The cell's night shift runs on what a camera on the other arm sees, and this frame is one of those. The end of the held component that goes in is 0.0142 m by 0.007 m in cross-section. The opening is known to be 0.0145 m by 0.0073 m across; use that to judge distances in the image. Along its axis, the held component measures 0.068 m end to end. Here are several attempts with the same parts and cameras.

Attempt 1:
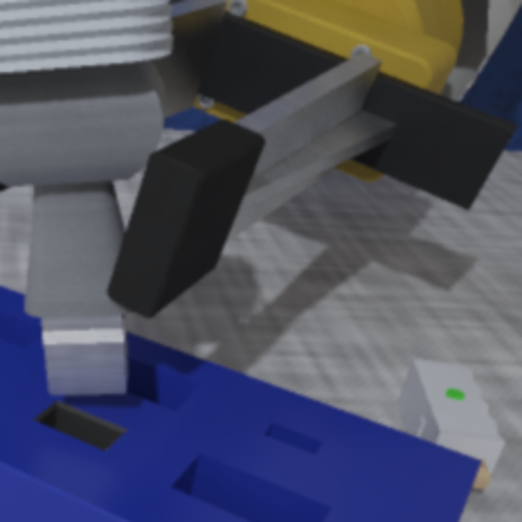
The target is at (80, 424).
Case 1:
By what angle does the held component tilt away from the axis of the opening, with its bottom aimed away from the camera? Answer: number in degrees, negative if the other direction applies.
-5
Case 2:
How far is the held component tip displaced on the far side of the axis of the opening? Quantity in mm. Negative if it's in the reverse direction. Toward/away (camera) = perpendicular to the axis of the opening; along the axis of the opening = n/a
3.1

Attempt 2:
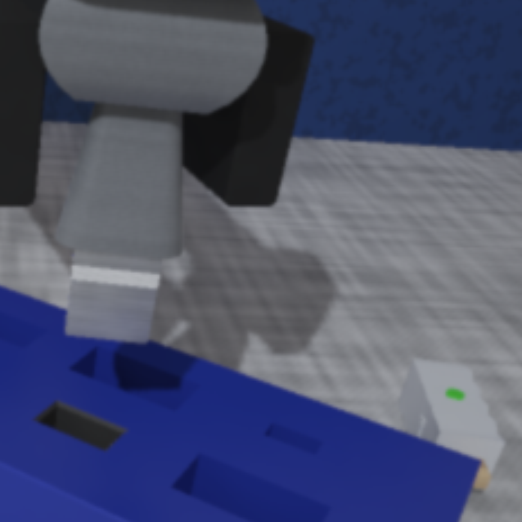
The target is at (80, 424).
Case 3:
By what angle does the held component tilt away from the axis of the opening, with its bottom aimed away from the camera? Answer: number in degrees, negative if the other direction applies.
-1
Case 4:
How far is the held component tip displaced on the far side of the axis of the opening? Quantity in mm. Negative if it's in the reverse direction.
-0.6

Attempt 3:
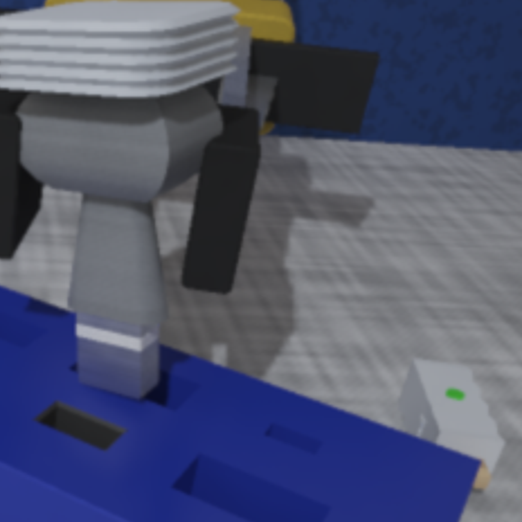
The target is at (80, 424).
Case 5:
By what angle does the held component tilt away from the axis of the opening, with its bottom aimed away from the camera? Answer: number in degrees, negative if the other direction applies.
-4
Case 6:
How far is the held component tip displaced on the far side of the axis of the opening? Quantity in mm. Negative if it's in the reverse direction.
13.6

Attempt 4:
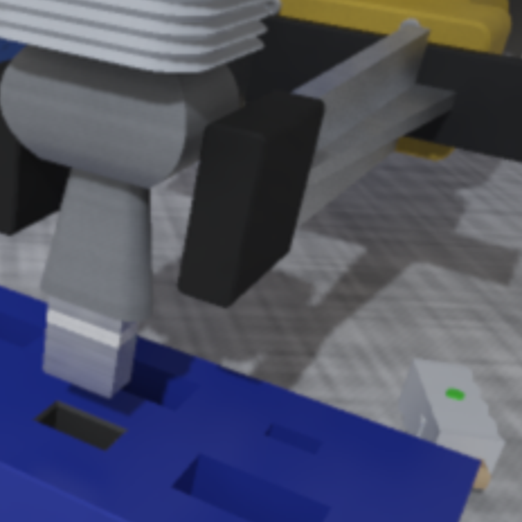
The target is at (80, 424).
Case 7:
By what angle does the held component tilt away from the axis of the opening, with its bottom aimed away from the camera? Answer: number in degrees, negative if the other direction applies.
0
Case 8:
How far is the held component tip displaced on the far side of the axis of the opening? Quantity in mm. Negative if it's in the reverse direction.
0.0

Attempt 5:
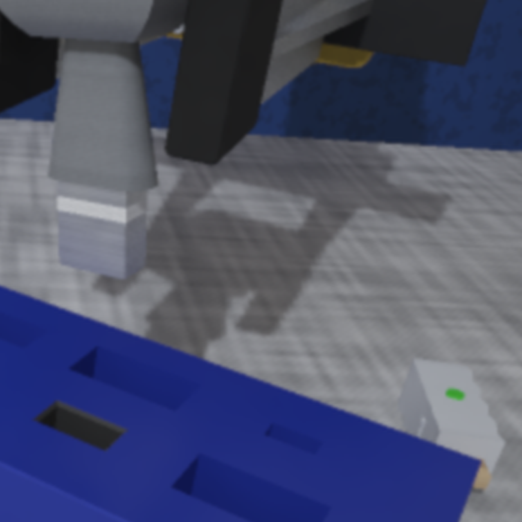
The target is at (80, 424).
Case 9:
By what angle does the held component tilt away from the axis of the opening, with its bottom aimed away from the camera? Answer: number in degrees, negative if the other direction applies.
-3
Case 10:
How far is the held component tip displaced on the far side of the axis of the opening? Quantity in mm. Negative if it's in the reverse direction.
12.4

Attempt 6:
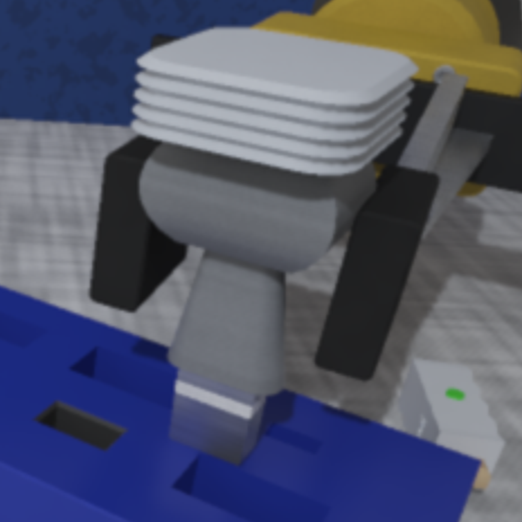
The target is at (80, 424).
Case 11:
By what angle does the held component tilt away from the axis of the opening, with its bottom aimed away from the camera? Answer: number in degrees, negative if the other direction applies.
1

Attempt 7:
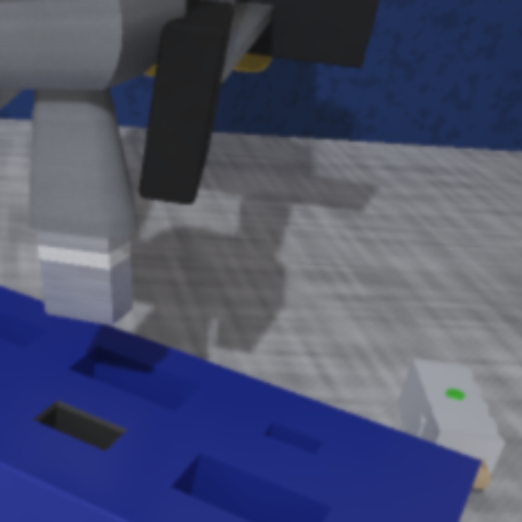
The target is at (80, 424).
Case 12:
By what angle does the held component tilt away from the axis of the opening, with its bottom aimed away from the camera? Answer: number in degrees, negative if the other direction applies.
-4
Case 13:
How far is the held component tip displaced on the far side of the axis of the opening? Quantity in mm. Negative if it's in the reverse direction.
4.8
